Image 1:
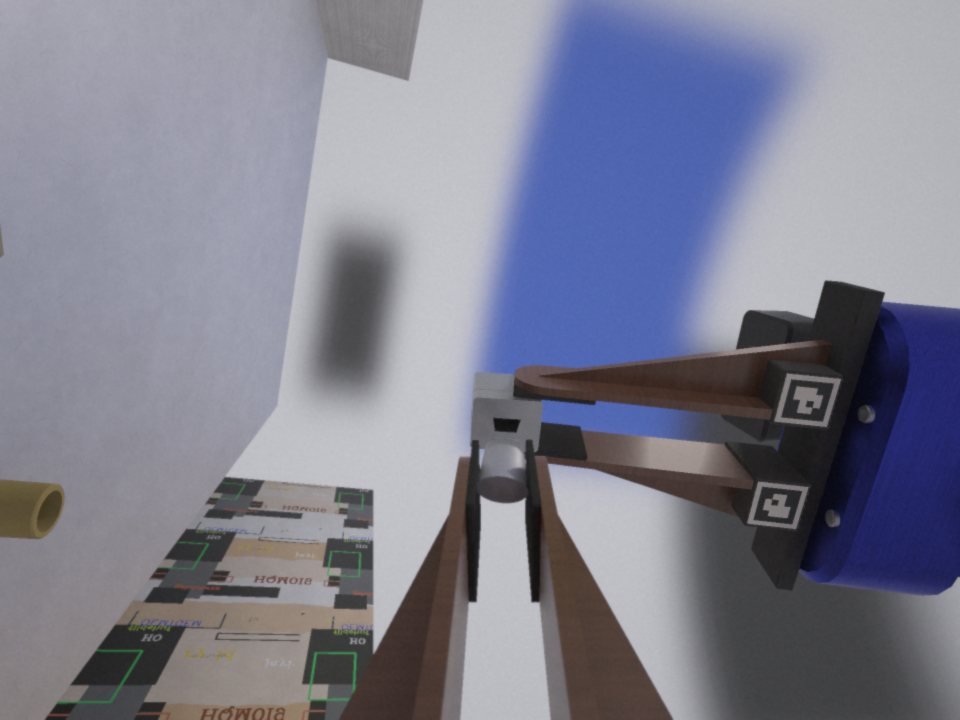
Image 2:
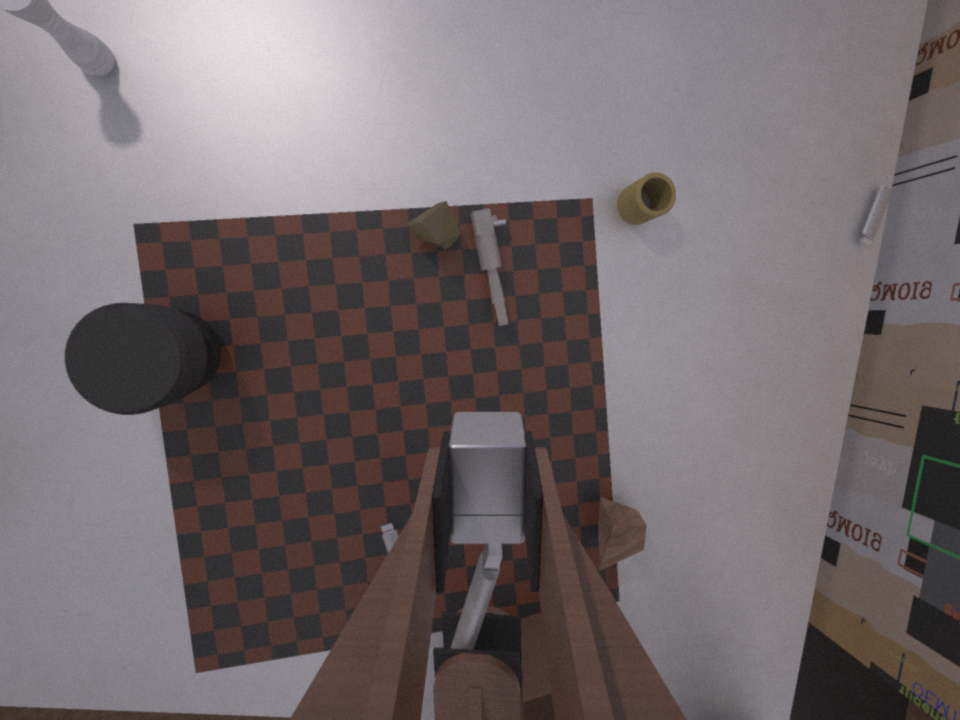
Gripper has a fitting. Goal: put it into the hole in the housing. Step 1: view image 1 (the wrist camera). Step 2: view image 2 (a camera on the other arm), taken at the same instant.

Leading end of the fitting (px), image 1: (504, 443)
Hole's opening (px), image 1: (506, 425)
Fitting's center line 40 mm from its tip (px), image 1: (502, 483)
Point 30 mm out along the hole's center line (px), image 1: (512, 476)
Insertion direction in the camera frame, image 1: [-0.02, -0.29, 0.96]
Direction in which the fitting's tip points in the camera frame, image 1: [0.05, -0.03, 1.00]
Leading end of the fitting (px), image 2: (495, 546)
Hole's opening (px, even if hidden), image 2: (487, 517)
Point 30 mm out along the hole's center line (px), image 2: (487, 619)
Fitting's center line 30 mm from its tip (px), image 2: (466, 633)
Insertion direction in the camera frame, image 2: [0.00, -0.97, -0.23]
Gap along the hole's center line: 8.7 mm
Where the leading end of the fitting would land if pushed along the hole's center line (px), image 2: (495, 516)
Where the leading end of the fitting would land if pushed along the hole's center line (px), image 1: (503, 430)
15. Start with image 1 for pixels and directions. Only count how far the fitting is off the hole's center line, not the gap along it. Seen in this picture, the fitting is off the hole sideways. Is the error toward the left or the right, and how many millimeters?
Toward the left, 1.1 mm
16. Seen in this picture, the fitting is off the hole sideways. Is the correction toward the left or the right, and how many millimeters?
Toward the right, 1.1 mm
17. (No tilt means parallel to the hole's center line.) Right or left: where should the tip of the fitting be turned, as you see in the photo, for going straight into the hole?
left
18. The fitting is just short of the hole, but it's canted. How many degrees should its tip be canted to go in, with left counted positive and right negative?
+2.0°
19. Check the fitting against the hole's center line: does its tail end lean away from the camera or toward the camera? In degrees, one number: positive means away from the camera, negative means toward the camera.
-15.5
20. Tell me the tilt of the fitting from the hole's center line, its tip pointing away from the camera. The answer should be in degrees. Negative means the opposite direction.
15.5
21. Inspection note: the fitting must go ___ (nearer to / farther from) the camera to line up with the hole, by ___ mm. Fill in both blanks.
Nearer to, 1.8 mm
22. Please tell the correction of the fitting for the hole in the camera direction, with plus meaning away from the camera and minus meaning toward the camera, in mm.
-1.8 mm
